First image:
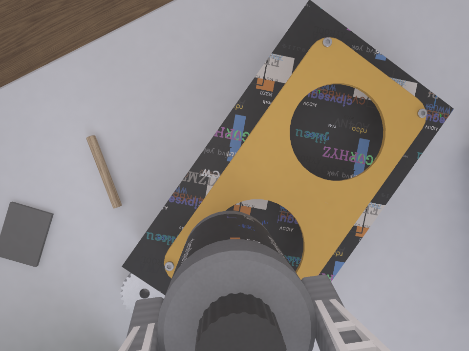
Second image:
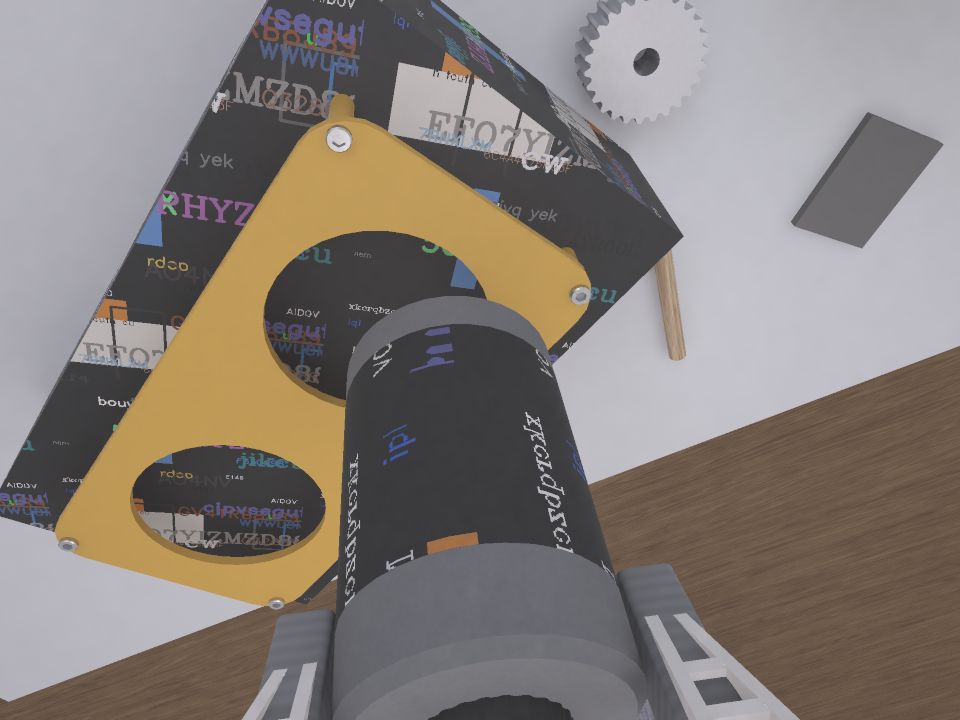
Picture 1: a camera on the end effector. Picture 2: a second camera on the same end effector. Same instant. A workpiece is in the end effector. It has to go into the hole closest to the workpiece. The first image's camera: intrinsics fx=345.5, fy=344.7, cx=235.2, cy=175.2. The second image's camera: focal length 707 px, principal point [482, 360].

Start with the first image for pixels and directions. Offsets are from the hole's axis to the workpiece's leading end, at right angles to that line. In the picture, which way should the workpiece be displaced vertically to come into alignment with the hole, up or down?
Down
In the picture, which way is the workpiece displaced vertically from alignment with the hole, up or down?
Up
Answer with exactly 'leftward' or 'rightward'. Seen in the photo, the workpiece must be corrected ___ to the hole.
rightward
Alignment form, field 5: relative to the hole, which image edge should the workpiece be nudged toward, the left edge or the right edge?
Right edge
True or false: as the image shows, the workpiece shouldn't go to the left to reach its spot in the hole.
True
